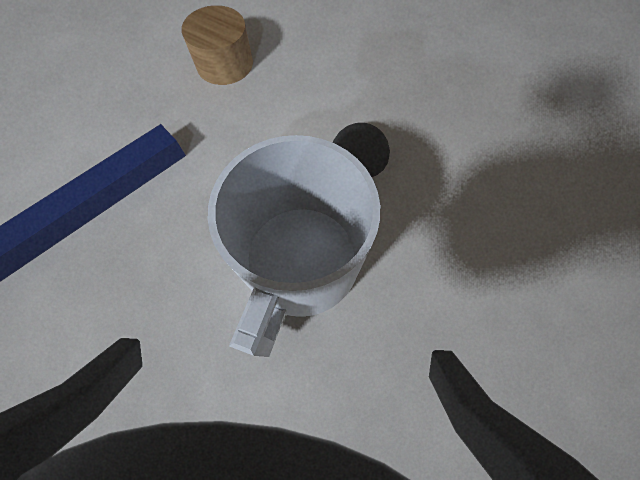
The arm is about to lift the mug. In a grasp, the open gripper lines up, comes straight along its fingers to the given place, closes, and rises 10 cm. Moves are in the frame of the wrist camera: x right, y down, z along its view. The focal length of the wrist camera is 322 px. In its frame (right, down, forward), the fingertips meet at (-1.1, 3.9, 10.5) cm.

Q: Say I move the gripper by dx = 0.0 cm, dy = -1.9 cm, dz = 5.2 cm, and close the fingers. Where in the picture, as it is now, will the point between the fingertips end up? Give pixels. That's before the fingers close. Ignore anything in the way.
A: (296, 281)

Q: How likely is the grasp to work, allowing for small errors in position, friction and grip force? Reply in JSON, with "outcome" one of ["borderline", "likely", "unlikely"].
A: {"outcome": "likely"}
